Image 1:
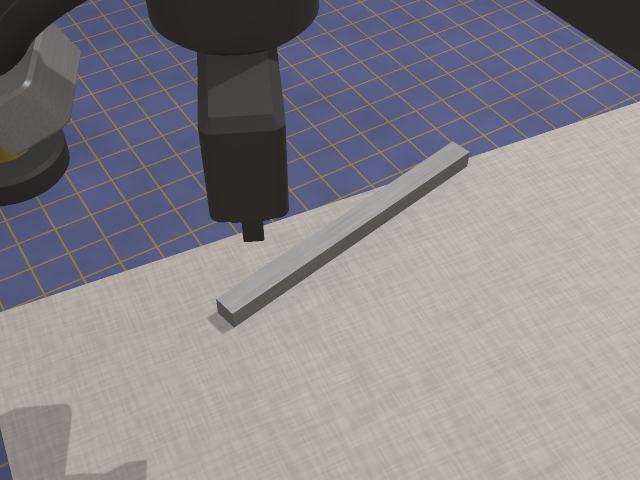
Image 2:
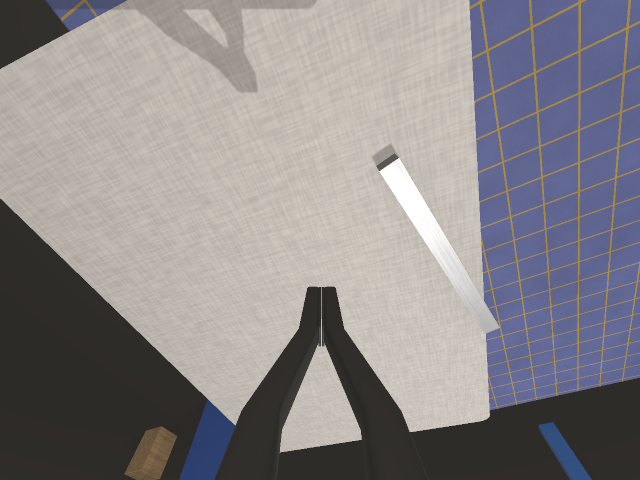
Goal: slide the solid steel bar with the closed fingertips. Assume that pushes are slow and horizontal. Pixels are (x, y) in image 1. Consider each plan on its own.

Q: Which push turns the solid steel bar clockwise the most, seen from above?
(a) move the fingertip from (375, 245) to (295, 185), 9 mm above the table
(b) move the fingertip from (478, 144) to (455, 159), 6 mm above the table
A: (a)

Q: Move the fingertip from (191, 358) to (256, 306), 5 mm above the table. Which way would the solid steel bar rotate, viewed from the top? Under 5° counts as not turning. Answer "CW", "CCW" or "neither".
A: neither

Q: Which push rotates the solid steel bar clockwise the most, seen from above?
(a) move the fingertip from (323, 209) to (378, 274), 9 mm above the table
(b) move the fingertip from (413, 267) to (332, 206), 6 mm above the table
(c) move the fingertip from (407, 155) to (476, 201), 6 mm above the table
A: (c)

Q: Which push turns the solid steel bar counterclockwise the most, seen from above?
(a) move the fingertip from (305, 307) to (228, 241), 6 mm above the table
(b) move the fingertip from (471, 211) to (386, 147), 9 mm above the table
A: (b)
